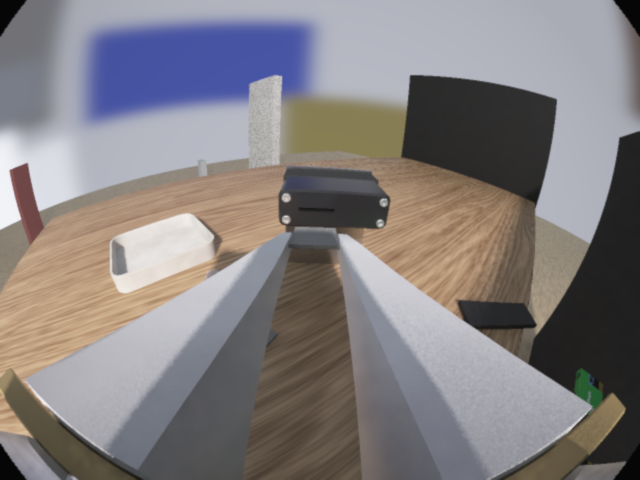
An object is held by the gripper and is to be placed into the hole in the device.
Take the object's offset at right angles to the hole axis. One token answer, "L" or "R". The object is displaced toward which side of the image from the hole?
L
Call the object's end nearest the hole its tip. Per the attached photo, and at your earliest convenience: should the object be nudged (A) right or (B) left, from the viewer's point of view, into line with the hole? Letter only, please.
A
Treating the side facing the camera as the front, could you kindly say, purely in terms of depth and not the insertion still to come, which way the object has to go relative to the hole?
Toward the front
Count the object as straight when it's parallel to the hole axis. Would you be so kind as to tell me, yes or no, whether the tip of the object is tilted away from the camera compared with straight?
Yes
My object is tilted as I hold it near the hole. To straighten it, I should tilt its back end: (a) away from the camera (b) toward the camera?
a
